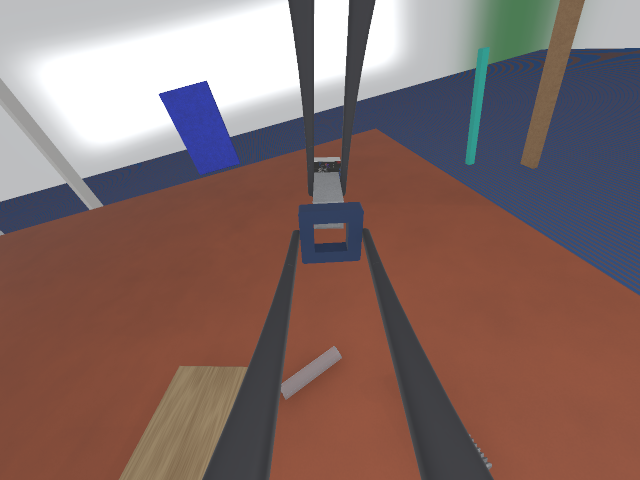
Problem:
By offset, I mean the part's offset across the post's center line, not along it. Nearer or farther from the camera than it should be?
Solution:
farther
